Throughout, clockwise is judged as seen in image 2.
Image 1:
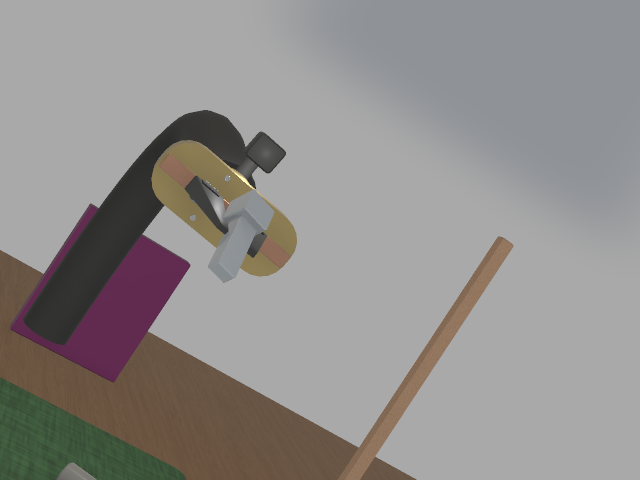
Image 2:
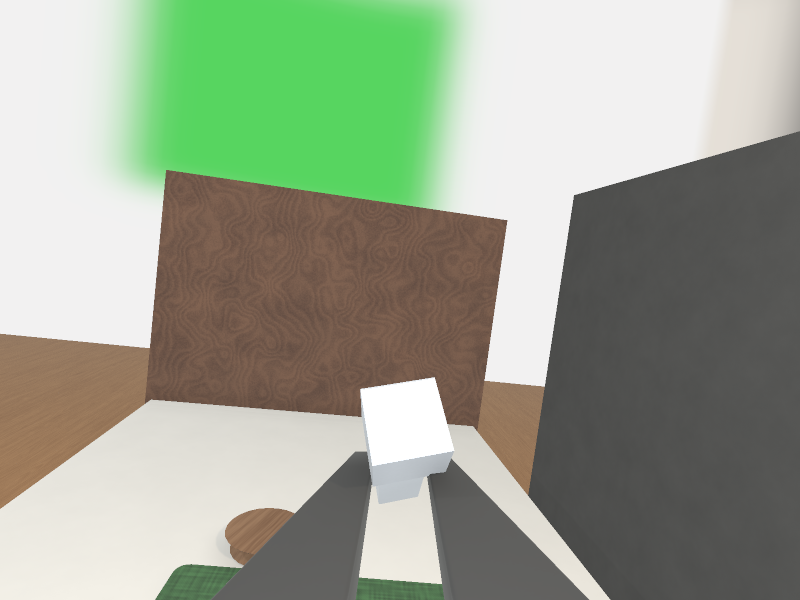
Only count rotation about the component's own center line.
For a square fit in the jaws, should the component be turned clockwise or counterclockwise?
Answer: Clockwise
